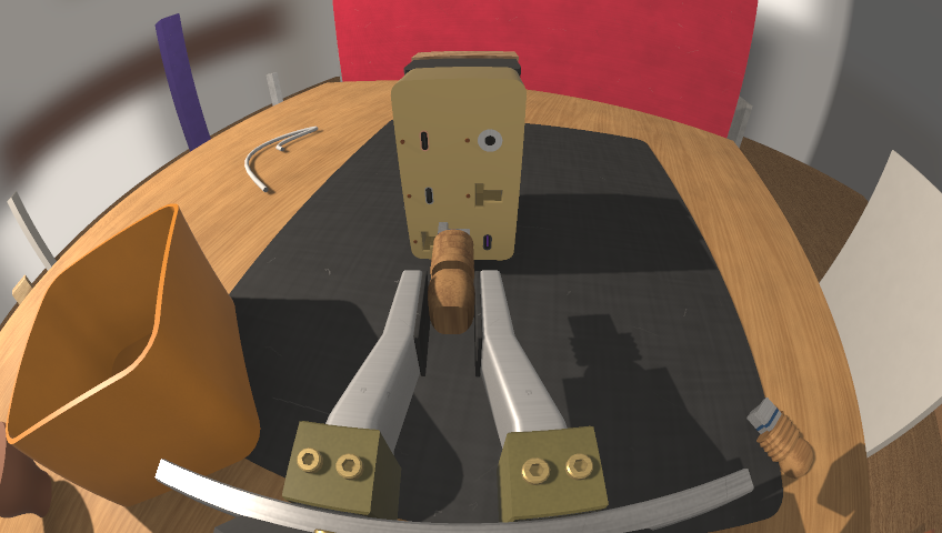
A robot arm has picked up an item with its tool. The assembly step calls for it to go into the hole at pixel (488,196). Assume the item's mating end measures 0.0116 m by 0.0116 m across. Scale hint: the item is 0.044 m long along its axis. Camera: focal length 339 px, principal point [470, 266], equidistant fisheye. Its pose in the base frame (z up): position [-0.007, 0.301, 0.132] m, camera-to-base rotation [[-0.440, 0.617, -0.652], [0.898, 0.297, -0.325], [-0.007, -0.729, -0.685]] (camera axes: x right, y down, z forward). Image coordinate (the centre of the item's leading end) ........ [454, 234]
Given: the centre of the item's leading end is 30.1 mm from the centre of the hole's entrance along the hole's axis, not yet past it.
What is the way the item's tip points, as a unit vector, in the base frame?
[-0.89, -0.45, -0.06]

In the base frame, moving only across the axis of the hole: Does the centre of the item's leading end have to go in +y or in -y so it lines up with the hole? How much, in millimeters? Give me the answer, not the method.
+y, 12.2 mm

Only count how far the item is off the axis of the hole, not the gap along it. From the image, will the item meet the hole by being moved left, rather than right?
No

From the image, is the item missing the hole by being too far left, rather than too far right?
Yes

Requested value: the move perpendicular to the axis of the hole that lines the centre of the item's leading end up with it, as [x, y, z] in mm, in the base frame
[-5.5, 12.2, -1.0]

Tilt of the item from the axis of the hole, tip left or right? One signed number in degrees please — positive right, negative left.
-2

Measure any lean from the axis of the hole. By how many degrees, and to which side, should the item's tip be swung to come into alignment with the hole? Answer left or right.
2 degrees, right

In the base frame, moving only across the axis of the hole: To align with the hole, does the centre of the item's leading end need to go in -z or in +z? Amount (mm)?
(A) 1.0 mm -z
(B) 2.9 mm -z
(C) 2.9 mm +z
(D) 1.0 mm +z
A

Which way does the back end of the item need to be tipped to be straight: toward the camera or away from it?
The back end needs to be tipped away from the camera.

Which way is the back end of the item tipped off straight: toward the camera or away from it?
The back end is tipped toward the camera.
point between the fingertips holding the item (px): [451, 293]
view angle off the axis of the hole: 31°
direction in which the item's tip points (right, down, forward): [-0.01, -0.64, 0.77]
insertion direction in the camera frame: [0.03, -0.68, 0.73]
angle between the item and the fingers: 0°
